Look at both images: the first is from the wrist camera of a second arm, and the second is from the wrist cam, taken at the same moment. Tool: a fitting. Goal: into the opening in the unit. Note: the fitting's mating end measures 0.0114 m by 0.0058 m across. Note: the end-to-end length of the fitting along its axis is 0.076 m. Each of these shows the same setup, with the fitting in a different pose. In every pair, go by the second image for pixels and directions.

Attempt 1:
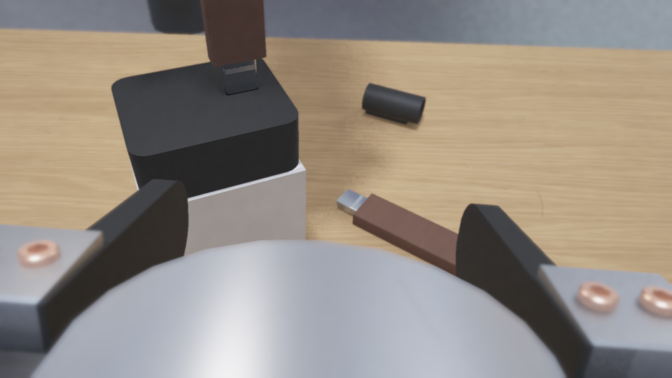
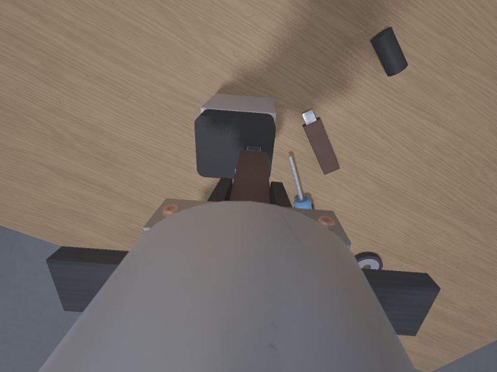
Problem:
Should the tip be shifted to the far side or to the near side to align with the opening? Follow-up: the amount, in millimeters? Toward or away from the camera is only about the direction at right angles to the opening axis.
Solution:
0.0 mm

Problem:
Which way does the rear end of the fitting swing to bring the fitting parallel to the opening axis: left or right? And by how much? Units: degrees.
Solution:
0°

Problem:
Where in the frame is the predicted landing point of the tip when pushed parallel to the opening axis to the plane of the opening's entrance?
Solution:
(254, 149)

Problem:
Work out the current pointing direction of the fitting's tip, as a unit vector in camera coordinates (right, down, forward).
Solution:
[0.03, -0.49, 0.87]

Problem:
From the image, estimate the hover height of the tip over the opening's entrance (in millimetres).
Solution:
0.2 mm

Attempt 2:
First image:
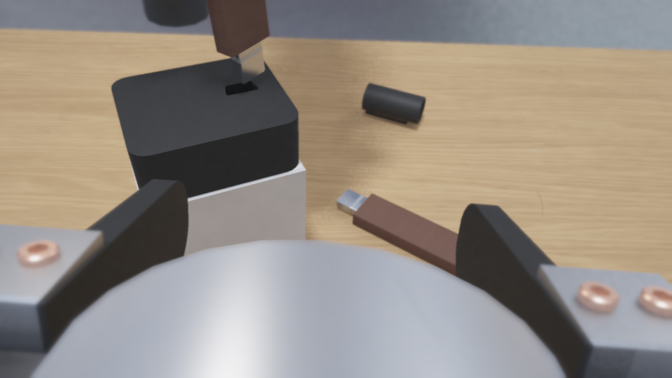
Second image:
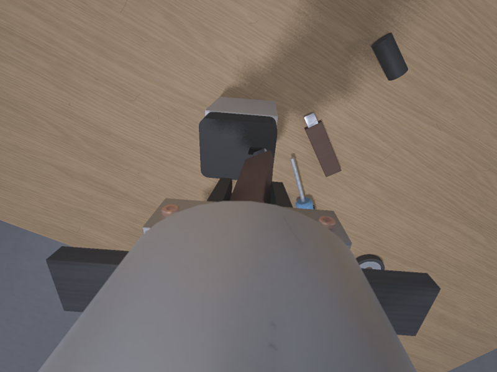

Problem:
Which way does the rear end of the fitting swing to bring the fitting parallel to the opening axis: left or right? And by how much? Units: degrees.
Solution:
right, 4°

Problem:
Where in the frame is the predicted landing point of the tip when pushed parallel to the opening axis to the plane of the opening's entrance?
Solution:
(260, 151)

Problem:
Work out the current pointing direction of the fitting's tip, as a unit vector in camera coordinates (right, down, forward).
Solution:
[0.11, -0.43, 0.89]

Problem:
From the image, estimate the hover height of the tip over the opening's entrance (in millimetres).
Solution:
4.4 mm
